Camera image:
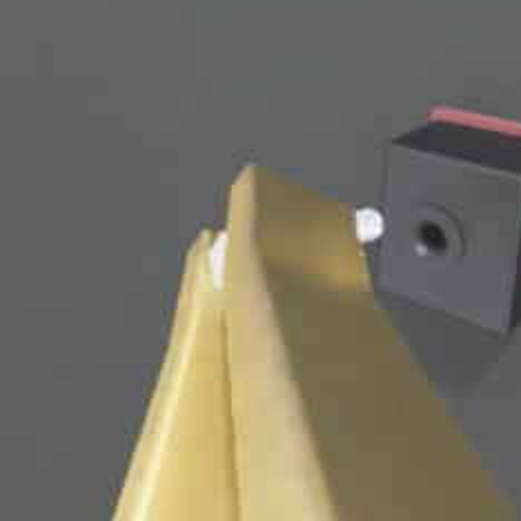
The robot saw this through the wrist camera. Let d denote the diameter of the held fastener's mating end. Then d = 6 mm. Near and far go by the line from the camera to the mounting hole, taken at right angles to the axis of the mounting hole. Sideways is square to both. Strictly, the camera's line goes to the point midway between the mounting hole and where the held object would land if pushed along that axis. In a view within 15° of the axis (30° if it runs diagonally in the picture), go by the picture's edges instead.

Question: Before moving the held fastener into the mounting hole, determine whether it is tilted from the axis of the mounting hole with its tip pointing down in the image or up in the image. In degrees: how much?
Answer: Unclear from this view: probably between 16° up and 19° down. A closer look or another angle would help.
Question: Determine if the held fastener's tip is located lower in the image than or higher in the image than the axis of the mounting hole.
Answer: Higher
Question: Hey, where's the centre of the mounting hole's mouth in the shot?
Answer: [428, 239]
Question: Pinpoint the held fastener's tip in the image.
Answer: [371, 223]
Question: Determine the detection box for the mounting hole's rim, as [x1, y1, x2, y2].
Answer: [416, 226, 441, 253]
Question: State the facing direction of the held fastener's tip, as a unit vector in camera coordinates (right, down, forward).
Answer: [0.65, -0.03, 0.76]
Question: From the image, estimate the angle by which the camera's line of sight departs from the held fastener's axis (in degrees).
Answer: 37°
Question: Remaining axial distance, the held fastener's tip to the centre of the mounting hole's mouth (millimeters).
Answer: 20.7 mm
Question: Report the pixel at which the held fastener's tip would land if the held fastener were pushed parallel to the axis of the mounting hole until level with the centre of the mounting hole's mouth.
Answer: [419, 194]
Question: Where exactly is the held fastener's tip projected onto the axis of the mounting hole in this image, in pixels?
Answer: [381, 274]
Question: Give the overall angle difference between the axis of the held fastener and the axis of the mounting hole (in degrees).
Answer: 9°
